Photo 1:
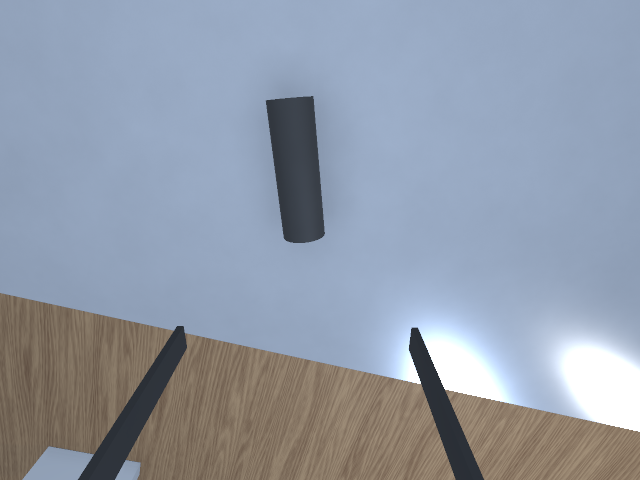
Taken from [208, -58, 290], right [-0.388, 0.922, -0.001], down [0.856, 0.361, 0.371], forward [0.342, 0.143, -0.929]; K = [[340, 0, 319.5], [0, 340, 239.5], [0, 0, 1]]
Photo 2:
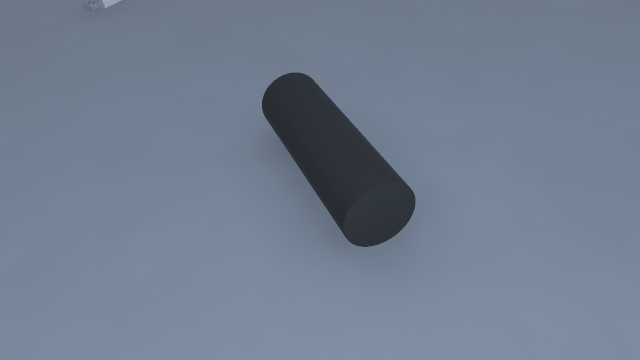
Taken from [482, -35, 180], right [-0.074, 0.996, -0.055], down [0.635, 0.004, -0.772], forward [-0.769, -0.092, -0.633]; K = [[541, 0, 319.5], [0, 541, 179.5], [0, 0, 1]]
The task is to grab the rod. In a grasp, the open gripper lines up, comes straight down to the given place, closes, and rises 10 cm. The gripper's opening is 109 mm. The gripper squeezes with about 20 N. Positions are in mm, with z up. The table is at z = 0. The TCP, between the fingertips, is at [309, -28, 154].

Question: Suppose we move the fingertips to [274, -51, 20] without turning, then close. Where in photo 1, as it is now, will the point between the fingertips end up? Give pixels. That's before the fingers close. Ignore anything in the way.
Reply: [296, 189]

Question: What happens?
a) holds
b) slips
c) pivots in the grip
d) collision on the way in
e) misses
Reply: a

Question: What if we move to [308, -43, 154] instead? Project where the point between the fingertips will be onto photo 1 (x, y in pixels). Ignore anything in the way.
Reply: [268, 324]

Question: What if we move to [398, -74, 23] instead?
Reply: [224, 303]

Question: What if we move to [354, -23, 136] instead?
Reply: [279, 378]

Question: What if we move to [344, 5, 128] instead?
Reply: [329, 370]
